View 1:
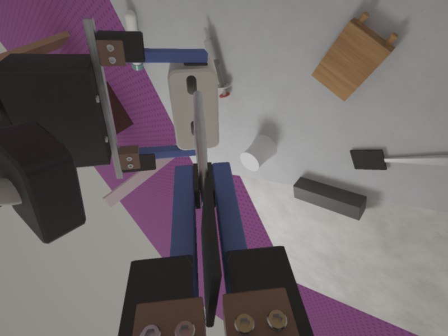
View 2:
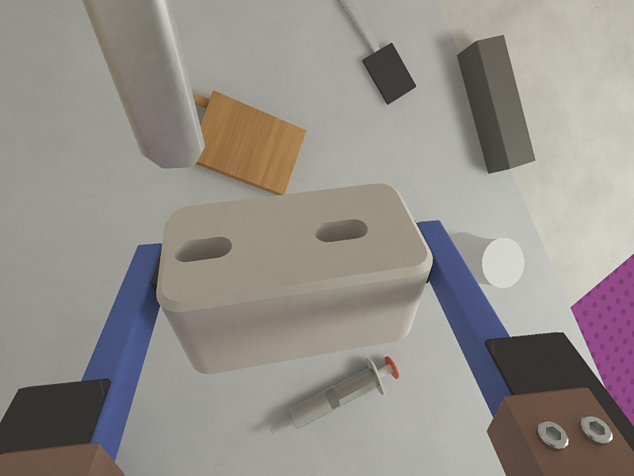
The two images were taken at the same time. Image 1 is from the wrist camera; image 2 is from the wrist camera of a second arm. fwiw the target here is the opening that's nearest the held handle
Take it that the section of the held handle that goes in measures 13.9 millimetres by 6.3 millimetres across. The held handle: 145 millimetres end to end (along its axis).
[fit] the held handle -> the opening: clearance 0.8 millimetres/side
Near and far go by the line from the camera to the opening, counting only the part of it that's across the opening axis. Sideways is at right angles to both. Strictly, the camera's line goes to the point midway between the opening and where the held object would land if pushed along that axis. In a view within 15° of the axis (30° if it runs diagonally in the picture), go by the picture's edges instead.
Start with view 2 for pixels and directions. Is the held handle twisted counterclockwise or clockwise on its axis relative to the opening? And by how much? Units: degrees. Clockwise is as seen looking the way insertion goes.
clockwise, 6 degrees
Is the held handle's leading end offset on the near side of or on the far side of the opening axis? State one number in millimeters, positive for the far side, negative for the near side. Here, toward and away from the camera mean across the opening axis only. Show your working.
View 2: leading end at (177,163), opening at (203,249)
View 1: leading end at (197,97), opening at (191,85)
Let g be the gap along the axis, d the offset away from view 2's camera, and s the offset to the right in view 2
s ≈ 0.4 mm
In view 2 it looks 20.5 mm out along the axis: 0.7 g + 0.71 d = 20.5
In view 1 it looks 3.5 mm across the axis (right is positive): 0.96 d + 0.27 s = 3.5
Solving: g = 25.7 mm, d = 3.5 mm
Answer: 3.5
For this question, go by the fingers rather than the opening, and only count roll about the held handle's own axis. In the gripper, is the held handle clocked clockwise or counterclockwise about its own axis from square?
clockwise
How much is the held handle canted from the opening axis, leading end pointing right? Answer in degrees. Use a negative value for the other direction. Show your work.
Leading end at (177,163)
30 mm back along its center line: (132,18)
If it were straight, that would be at (131,18)
The difference has a component of 0.9 px right
At about 6.13 px/mm, that's 0.9 / 6.13 = 0.1 mm
Its back end leans asin(0.1 / 30) = 0° that way
Answer: 0
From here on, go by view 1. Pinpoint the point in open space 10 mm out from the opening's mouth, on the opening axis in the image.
(191,90)
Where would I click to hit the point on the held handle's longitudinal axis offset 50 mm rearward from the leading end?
(200,134)
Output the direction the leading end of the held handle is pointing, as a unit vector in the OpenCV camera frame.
[-0.11, -0.62, 0.78]
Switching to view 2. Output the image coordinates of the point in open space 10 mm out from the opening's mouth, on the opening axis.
(194,222)
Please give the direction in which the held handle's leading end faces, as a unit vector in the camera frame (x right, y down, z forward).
[0.00, 0.69, 0.72]
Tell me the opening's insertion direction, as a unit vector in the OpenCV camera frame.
[0.00, 0.69, 0.72]
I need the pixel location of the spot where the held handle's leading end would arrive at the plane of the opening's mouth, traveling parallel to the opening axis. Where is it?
(201,239)
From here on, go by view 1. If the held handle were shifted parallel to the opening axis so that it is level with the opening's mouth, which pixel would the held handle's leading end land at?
(196,84)
